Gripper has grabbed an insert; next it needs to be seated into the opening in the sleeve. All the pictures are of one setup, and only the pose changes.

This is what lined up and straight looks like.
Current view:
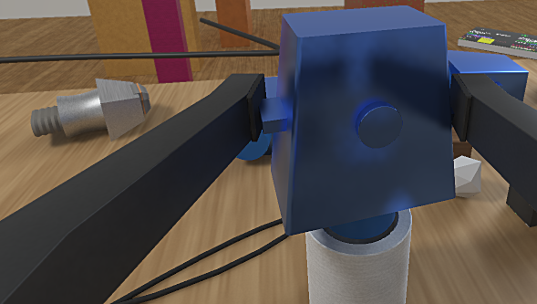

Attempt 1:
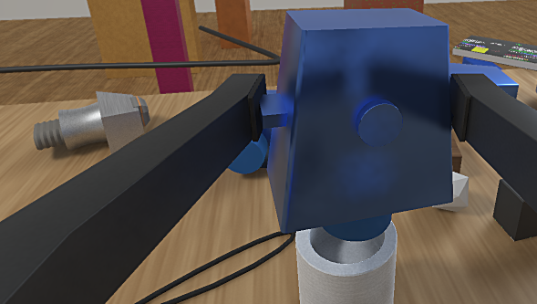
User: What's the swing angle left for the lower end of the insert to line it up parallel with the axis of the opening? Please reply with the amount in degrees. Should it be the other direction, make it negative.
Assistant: -2.1

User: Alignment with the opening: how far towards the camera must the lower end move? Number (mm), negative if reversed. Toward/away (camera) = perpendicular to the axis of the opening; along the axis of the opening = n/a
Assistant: -4.8

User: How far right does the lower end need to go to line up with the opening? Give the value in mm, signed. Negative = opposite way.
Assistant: -2.8
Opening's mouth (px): (346, 233)
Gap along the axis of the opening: 12.6 mm

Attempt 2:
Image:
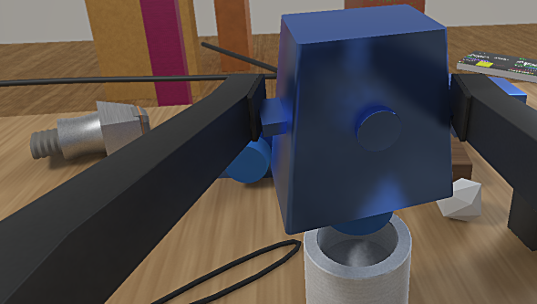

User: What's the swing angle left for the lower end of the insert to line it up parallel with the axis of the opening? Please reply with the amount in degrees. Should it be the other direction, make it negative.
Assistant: -0.4

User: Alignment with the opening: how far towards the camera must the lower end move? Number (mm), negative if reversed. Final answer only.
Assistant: +6.4

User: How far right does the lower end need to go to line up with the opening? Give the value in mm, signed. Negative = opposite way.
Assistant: +0.2
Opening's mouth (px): (357, 235)
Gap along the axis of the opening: 6.8 mm
